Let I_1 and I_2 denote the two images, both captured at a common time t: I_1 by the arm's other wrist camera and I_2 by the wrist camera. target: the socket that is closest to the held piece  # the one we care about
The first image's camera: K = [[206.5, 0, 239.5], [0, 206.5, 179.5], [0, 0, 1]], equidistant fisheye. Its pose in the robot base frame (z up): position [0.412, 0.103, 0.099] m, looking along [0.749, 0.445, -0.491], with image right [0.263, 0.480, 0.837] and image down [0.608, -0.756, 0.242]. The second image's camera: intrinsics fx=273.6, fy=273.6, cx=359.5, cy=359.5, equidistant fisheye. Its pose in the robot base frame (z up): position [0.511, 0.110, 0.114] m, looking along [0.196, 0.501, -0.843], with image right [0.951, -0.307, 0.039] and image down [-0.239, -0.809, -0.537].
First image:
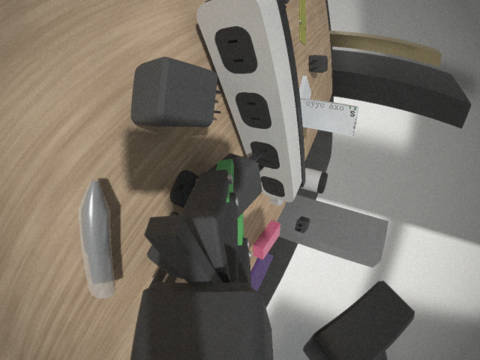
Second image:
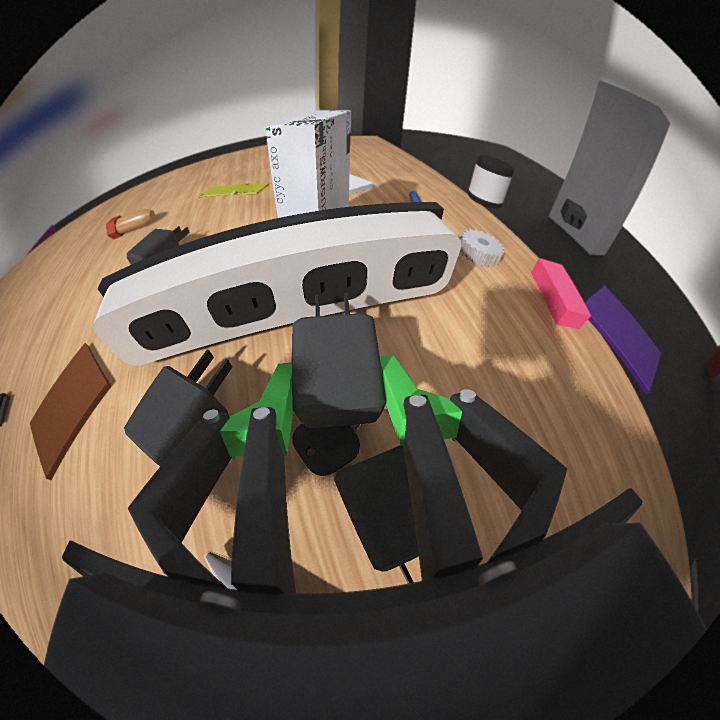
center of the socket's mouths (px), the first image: (265, 156)
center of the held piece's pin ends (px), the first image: (260, 159)
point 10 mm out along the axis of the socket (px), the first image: (259, 164)
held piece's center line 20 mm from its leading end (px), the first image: (245, 173)
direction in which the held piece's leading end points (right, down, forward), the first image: [0.62, -0.59, 0.52]
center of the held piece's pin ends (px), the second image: (331, 297)
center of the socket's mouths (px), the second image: (335, 284)
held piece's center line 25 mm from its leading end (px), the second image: (334, 346)
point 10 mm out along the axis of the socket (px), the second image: (341, 299)
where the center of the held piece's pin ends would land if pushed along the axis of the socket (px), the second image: (327, 286)
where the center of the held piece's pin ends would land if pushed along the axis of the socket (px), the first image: (264, 152)

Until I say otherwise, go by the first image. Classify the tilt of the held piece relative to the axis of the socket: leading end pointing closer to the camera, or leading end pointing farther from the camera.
farther

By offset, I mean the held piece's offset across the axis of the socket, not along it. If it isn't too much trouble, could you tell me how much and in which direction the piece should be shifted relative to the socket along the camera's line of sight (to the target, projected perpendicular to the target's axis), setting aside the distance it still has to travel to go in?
3.5 mm away from the camera

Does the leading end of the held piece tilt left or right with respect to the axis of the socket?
right

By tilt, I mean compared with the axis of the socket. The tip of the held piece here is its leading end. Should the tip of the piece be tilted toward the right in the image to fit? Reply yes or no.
no

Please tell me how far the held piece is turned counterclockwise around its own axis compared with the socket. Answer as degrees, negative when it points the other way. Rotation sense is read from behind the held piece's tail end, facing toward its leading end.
1

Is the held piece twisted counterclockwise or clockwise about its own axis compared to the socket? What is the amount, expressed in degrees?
1 degree counterclockwise

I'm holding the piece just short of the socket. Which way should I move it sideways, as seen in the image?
Right.
